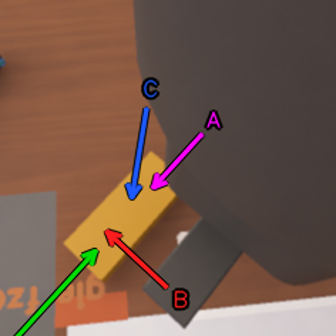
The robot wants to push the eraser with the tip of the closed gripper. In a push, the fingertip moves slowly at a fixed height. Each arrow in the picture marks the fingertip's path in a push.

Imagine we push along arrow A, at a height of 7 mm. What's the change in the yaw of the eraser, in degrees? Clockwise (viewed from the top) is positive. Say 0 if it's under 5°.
0
